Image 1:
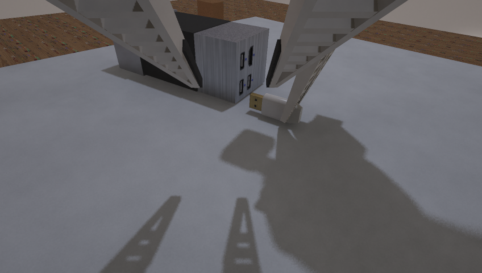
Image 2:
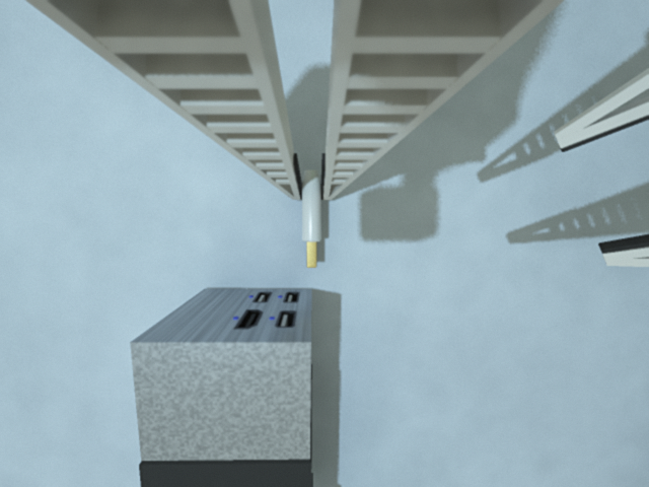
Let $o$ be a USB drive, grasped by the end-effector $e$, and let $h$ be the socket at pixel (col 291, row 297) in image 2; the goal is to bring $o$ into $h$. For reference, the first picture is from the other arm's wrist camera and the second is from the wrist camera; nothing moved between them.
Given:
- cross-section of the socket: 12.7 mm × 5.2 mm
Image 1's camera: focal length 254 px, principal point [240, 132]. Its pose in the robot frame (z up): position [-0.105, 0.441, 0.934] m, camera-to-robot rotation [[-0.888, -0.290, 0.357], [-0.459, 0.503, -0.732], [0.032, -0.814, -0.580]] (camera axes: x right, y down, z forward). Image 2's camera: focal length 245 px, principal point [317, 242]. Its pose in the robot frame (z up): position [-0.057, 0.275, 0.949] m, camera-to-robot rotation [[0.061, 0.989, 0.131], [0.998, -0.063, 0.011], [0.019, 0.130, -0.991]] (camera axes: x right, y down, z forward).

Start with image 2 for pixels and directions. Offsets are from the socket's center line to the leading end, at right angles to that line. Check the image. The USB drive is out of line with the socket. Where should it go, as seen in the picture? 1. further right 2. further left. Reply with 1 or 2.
2
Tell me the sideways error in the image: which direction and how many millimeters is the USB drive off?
Right, 9.3 mm
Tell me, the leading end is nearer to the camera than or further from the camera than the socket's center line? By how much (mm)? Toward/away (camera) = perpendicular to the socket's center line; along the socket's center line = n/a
3.2 mm further
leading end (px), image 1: [250, 99]
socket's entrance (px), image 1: [241, 87]
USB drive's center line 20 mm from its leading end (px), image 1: [273, 106]
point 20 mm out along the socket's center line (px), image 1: [262, 93]
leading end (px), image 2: [311, 264]
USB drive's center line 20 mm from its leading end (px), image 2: [311, 222]
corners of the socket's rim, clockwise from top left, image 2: [287, 292], [298, 292], [296, 302], [284, 302]
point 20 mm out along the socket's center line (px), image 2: [291, 254]
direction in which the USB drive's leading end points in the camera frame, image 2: [0.00, 0.99, 0.13]
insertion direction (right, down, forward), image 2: [-0.01, 0.99, 0.13]
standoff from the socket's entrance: 14.6 mm
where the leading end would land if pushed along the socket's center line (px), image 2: [311, 294]
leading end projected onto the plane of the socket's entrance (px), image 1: [235, 95]
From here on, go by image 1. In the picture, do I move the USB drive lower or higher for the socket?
Move it higher in the picture.
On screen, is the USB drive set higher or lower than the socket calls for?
lower
